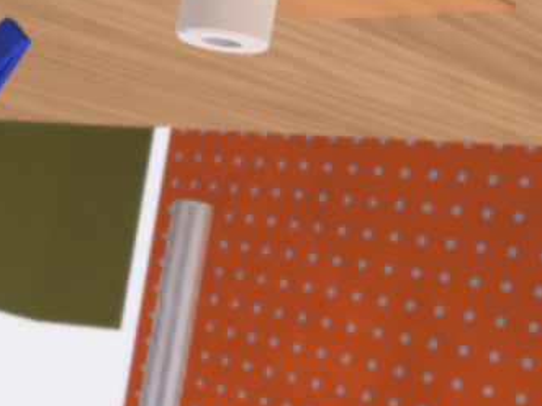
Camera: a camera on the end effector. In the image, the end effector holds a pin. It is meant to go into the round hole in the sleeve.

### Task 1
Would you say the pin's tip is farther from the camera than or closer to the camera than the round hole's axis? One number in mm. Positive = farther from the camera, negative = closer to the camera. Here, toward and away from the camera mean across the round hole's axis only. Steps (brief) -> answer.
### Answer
Leading end at [193, 202], round hole at [221, 42]
Gap along the axis ≈ 21.4 mm
Pushed straight in, it lands at [222, 37]
Its miss has a component of 5.3 px closer to the camera
Scale that way ≈ 1.5 px/mm
Offset = 5.3 / 1.5 = 3.5 mm
Answer: -3.5
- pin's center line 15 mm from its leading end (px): [174, 317]
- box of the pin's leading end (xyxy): [177, 199, 209, 204]
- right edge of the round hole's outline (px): [242, 46]
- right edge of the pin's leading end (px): [210, 204]
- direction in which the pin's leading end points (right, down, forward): [0.17, -0.99, -0.01]
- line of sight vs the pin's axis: 87 degrees
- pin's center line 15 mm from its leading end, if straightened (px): [174, 317]
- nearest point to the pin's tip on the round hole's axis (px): [194, 203]
